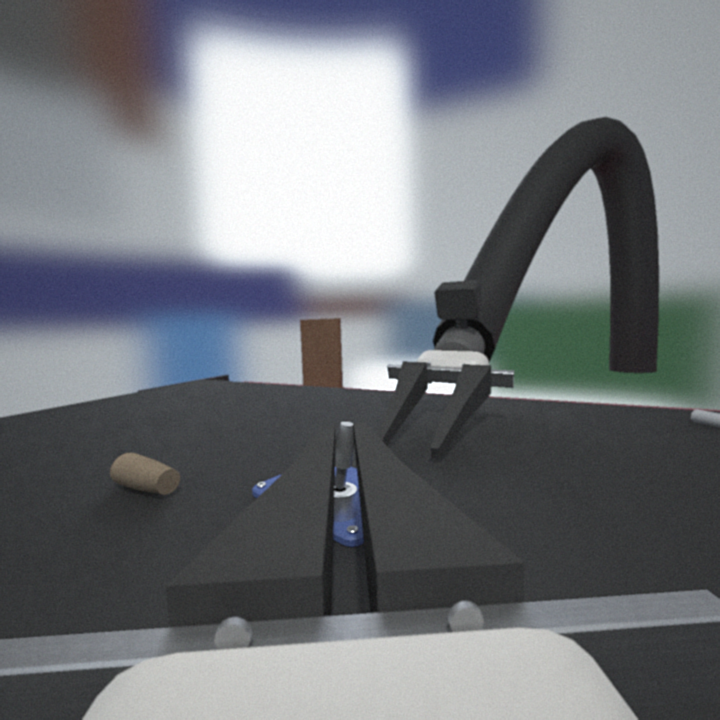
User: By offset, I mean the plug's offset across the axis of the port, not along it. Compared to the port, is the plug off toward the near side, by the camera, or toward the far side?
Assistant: Toward the near side, 2.0 mm.
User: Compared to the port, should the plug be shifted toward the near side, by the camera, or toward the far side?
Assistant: Toward the far side, 2.0 mm.
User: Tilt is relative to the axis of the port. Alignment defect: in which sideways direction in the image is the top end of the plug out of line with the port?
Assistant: Right
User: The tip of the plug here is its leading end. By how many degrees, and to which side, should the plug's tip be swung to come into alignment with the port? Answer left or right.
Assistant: 8 degrees, right
